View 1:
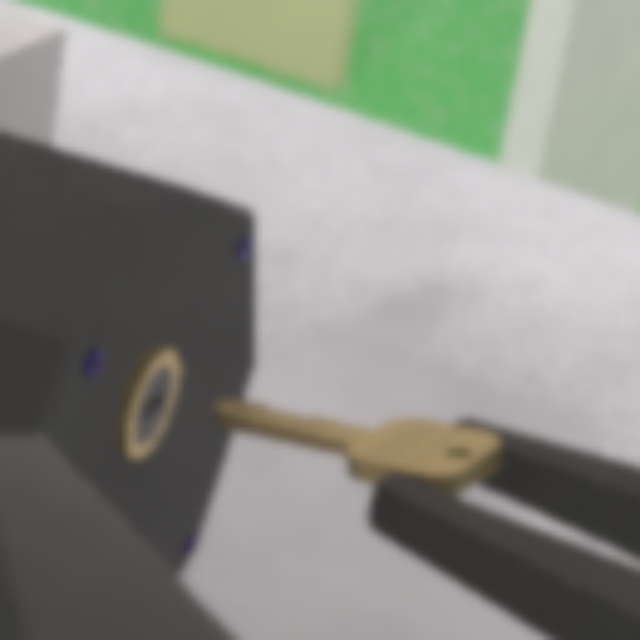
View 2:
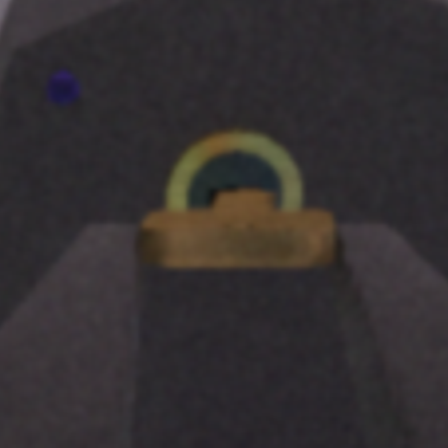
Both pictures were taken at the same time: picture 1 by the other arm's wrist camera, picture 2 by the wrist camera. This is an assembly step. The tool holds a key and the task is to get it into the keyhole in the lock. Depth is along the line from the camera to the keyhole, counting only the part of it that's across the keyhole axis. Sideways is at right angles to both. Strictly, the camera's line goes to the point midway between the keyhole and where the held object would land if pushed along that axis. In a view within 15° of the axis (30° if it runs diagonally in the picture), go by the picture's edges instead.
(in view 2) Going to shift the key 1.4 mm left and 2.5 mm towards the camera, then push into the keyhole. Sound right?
No. That move goes the wrong way. Swing the key's rear end 4° right and 16° away from the camera, pivoting on its tip. Move the key 1.4 mm left and 2.5 mm away from the camera. Then slide it straight in.
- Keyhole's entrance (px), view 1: (153, 404)
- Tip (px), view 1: (218, 410)
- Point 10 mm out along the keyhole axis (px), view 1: (211, 425)
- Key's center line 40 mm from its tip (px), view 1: (450, 462)
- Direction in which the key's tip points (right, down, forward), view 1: [-0.70, -0.17, 0.69]
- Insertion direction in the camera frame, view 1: [-0.83, -0.30, 0.47]
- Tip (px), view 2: (249, 201)
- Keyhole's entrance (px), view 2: (235, 197)
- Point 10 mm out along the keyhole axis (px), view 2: (247, 221)
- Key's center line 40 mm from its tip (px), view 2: (237, 241)
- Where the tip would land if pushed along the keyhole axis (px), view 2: (236, 176)
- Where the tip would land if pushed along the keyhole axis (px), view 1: (156, 388)

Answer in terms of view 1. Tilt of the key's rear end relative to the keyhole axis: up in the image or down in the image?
Up

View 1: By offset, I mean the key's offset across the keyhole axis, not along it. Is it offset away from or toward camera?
Toward

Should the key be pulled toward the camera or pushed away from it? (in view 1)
pushed
